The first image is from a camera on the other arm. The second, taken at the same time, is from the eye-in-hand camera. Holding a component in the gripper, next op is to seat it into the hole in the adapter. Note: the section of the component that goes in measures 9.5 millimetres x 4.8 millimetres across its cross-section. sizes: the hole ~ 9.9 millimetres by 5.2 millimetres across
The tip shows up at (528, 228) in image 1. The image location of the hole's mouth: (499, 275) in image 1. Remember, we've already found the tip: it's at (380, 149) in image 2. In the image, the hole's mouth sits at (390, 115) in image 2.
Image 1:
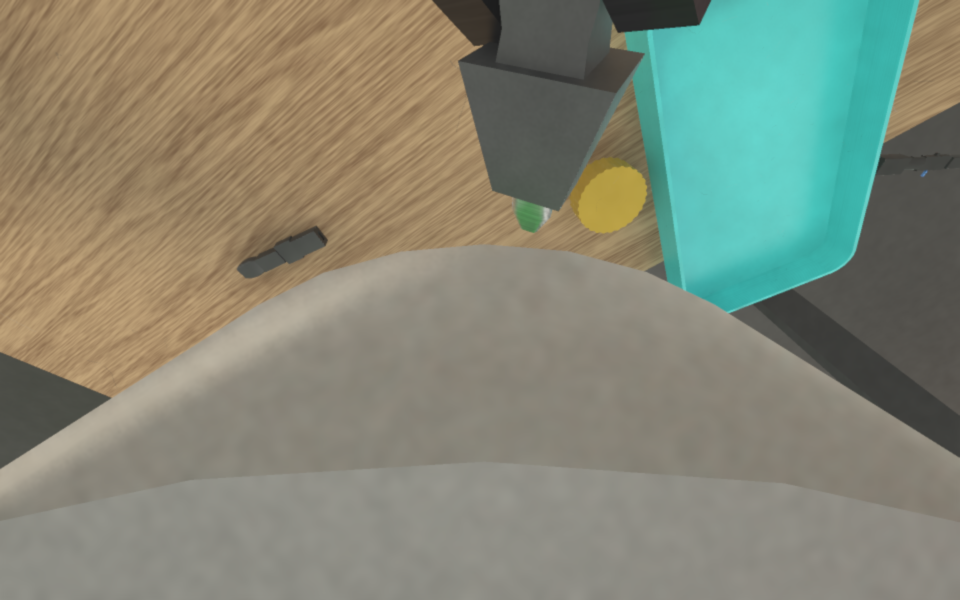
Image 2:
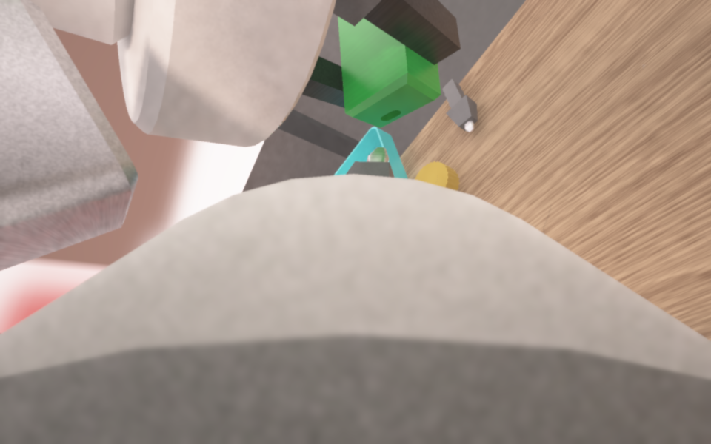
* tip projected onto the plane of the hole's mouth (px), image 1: (526, 275)
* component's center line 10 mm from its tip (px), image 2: (375, 167)
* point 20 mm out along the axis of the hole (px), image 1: (500, 196)
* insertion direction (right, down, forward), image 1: [0.01, 0.90, 0.44]
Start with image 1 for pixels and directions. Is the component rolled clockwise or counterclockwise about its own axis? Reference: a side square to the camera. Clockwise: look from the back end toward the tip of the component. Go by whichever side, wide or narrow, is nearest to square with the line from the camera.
clockwise
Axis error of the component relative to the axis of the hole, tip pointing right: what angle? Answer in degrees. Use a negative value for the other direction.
-3
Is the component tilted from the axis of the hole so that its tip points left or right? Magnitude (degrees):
left, 3°
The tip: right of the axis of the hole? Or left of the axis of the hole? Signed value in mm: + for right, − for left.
6.9
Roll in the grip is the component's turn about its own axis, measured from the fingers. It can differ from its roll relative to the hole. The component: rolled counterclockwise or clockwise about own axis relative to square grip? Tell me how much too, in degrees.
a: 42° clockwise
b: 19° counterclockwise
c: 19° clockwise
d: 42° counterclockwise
b
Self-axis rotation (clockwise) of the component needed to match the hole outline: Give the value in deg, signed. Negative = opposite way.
-27
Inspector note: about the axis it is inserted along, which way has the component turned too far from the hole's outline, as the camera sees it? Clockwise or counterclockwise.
clockwise
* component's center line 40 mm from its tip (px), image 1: (558, 26)
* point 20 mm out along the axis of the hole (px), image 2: (394, 161)
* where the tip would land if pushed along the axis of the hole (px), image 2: (378, 122)
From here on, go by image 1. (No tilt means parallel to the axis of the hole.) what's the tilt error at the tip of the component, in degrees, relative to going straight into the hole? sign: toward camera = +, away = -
-24°
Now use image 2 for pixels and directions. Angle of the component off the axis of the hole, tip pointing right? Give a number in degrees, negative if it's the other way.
16
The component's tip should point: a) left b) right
a
